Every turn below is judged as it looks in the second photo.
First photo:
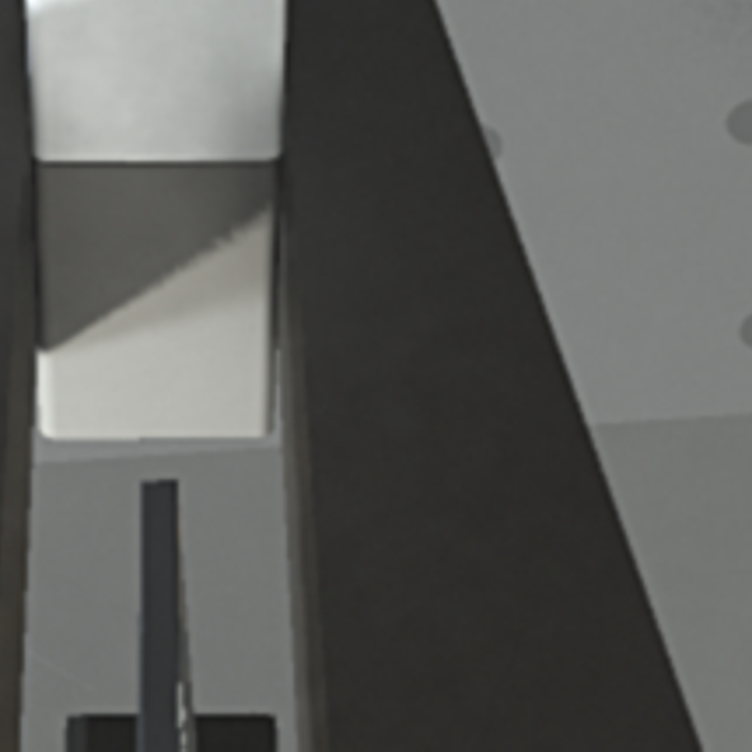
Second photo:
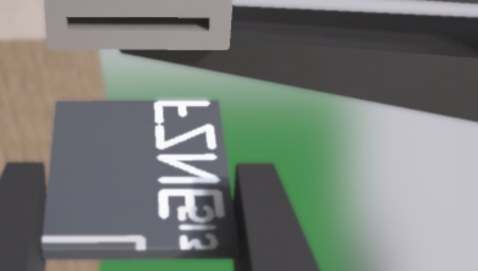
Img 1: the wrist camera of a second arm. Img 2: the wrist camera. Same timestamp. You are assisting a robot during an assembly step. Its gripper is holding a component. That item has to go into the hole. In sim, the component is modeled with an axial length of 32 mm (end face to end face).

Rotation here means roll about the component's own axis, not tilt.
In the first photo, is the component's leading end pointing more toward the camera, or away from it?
Toward
